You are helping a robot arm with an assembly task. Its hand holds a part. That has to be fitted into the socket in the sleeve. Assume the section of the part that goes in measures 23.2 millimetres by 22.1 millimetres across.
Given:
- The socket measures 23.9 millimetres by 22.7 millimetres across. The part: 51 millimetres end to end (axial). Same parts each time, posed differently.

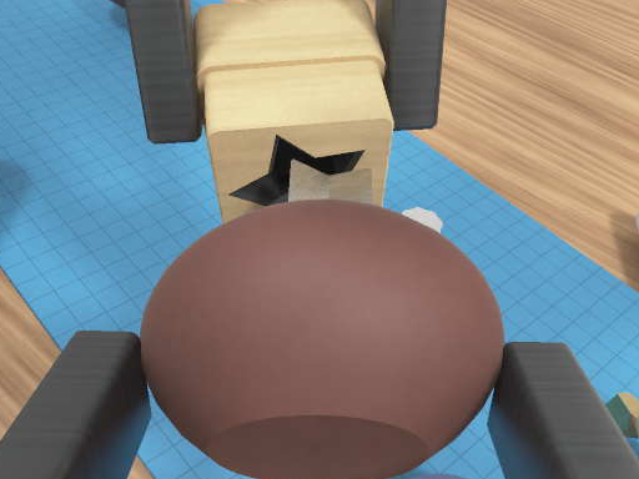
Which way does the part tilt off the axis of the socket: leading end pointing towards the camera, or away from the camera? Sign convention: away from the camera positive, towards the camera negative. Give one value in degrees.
1
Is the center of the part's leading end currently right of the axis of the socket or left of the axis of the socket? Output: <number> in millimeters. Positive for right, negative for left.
3.7
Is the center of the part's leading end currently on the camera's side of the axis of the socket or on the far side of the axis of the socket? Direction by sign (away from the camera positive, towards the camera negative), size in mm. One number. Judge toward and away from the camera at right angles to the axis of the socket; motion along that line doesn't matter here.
0.5
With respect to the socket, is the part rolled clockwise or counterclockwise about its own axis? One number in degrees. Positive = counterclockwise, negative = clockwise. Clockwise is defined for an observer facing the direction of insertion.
11
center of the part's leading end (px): (324, 199)

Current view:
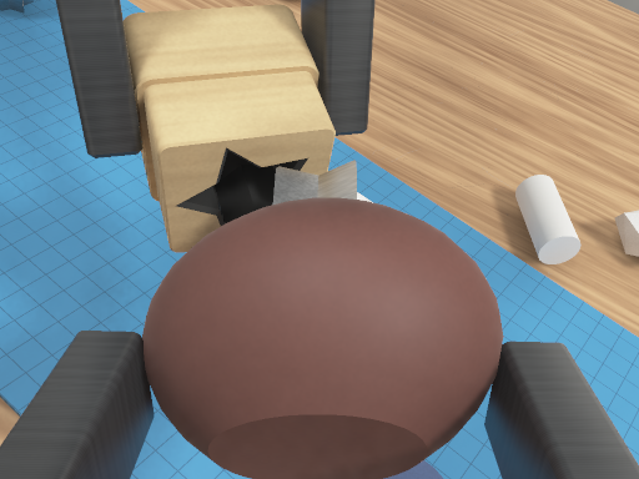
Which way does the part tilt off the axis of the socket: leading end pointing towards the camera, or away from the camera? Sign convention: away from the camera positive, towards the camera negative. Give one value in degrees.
8
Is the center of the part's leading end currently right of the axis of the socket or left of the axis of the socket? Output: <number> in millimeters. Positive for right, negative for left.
13.6
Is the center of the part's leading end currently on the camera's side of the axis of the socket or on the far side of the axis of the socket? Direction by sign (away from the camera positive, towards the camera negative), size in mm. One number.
-1.7
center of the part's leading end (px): (323, 199)

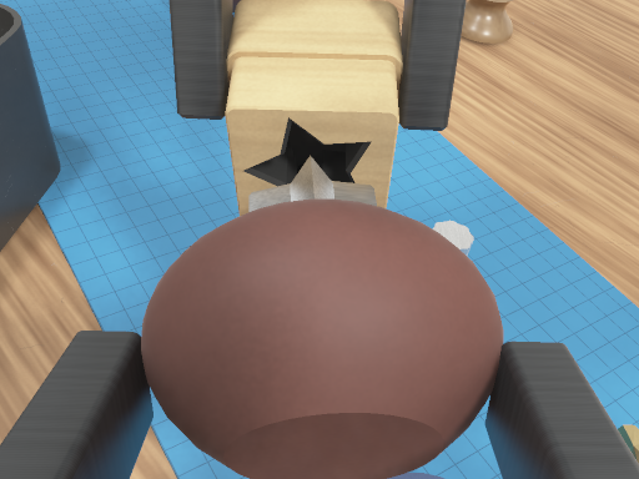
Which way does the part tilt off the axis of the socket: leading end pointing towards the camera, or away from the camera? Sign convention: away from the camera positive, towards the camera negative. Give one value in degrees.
0
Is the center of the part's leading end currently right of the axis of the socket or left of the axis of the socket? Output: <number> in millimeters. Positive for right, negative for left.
0.2
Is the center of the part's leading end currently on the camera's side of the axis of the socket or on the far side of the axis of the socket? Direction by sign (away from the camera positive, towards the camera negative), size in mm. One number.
-3.7
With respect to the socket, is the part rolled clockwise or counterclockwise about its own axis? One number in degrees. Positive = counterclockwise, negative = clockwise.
-17
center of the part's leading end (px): (311, 201)

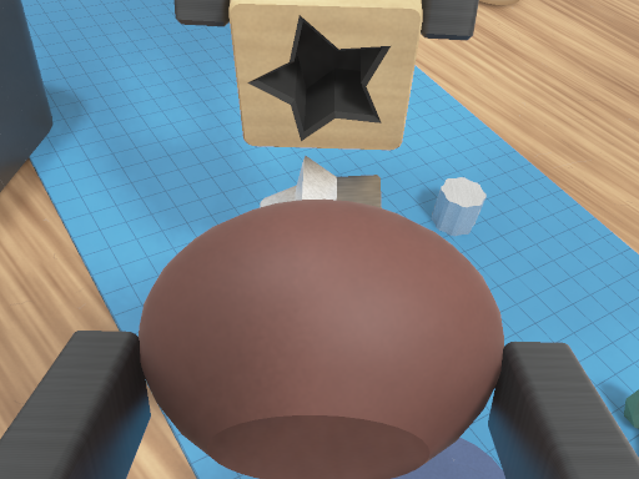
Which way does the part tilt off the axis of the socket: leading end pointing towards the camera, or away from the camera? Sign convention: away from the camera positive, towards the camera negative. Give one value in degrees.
0
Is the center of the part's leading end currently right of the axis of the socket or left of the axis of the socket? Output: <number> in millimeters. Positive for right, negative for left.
0.8
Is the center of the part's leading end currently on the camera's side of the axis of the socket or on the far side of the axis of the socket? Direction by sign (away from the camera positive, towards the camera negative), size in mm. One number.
12.7
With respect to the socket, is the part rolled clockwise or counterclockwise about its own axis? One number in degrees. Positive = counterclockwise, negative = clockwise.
0
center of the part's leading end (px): (324, 199)

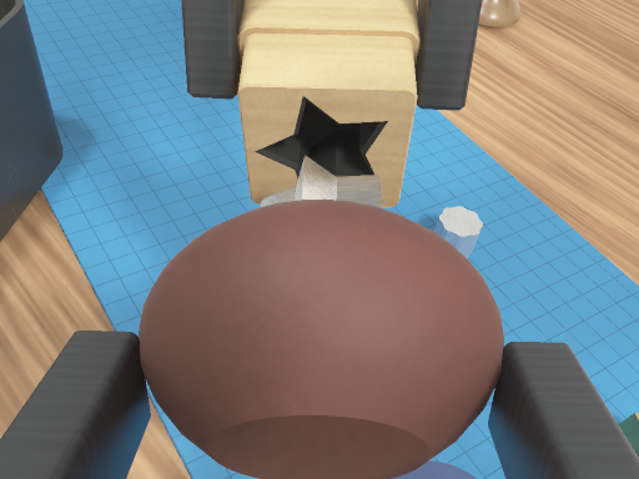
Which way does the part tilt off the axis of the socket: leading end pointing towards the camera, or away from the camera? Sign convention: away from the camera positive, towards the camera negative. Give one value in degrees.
0
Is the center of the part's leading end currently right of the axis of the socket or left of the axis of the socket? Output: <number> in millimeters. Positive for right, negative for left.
0.0
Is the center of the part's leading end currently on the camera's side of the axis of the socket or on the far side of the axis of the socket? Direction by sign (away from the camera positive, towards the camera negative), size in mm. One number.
0.0
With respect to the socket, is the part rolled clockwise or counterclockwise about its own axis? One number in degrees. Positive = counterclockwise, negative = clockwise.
0
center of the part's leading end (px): (324, 199)

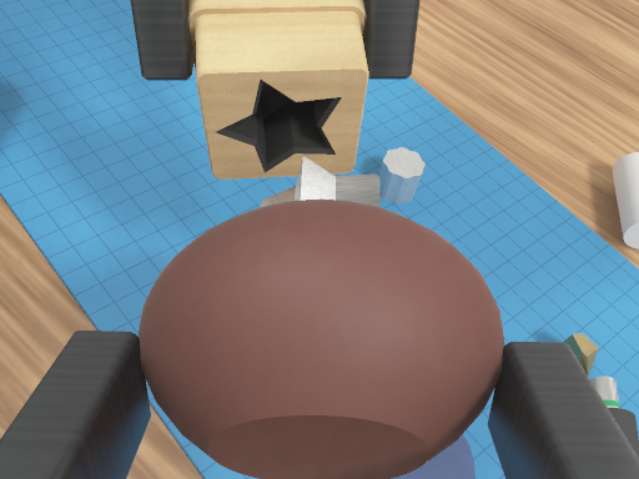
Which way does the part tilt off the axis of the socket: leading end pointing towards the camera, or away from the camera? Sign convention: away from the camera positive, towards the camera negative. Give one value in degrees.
7
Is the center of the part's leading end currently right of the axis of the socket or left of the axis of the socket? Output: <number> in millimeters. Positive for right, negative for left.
6.6
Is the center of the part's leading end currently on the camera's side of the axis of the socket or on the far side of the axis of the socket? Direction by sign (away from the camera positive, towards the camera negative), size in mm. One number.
-3.1
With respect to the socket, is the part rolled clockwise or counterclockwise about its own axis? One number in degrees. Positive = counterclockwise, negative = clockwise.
3
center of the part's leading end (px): (324, 199)
